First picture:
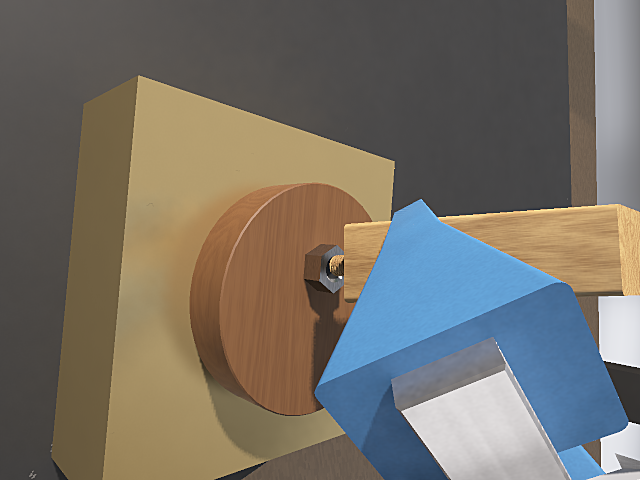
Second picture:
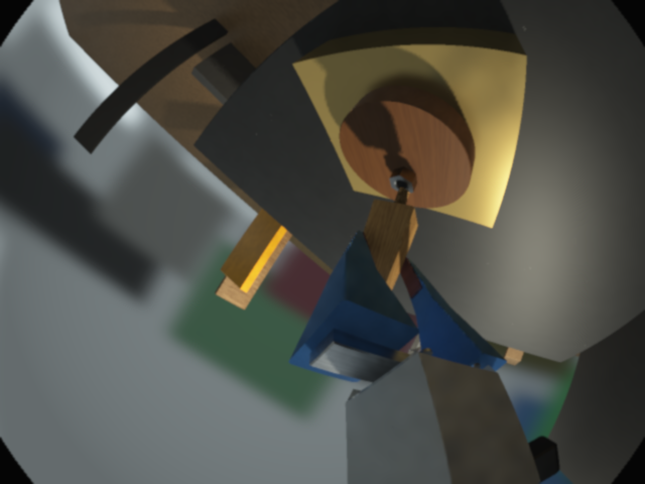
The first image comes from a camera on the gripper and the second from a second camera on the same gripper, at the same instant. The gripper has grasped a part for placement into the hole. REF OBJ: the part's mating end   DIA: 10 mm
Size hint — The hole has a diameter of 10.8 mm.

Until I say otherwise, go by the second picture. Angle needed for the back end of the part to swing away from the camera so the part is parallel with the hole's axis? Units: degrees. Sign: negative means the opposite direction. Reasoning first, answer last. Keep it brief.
If it were straight, the part would be seen about 54° from end-on
It's seen about 58° from end-on
Its back end leans 58 - 54 = 4° away from the camera, so its leading end points toward the camera
Answer: -4

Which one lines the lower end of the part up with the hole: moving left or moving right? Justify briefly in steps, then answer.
Leading end at x=404, y=191, hole at x=401, y=185
Gap along the axis ≈ 4.2 mm
Pushed straight in, it lands at x=405, y=187
Its miss has a component of 5.0 px right
Scale that way ≈ 1.2 px/mm
Offset = 5.0 / 1.2 = 4.2 mm
Answer: left

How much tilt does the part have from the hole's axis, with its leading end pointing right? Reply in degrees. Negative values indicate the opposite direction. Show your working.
Leading end at x=404, y=191
50 mm back along its center line: x=385, y=245
If it were straight, that would be at x=379, y=241
The difference has a component of 7.5 px right
At about 1.35 px/mm, that's 7.5 / 1.35 = 5.6 mm
Its back end leans asin(5.6 / 50) = 6° that way, so its leading end points left
Answer: -6
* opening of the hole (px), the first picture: x=335, y=269
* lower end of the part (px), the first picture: x=336, y=265
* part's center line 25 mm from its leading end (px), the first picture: x=376, y=263
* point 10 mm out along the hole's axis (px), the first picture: x=351, y=270
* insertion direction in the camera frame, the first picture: [-0.71, -0.04, 0.71]
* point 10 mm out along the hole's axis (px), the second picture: x=397, y=194
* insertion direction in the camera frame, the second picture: [0.51, -0.82, 0.27]
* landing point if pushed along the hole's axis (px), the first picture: x=330, y=265

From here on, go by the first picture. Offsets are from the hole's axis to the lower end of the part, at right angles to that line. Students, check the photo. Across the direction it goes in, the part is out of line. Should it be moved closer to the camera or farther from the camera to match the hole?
Farther
